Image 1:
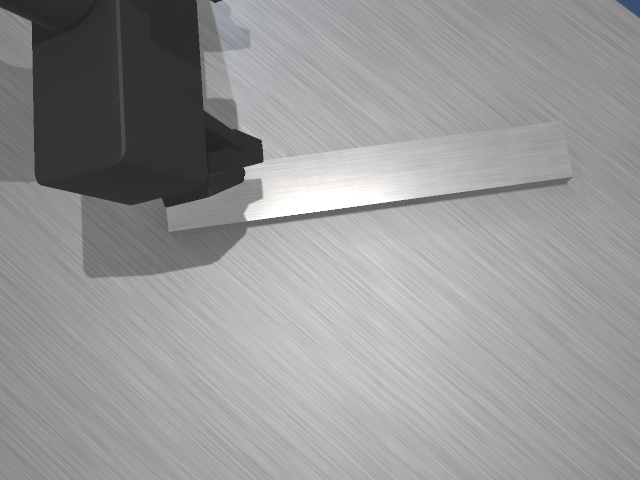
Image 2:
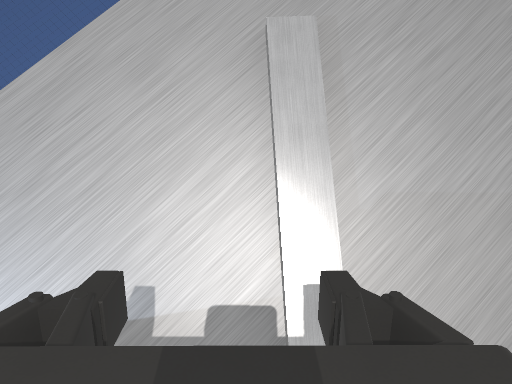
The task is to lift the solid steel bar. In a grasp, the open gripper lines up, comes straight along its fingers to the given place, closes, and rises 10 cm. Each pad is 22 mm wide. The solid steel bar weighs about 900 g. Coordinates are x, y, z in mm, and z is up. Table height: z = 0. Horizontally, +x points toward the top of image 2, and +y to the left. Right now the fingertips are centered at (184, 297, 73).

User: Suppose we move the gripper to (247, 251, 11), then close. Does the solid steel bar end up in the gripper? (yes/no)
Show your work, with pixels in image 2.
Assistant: Open fingertips: (242, 184) and (372, 185)
Their height above the table: 11 mm
Way in: clear.
The fingers overlap it by 10 mm from their tips.
Width at the pads: 34 mm
Once gripped, the pads press on it about 5° from head-on.
Weight: about 900 g
Center of mass: (303, 183)
The pads can hold that.
Answer: yes
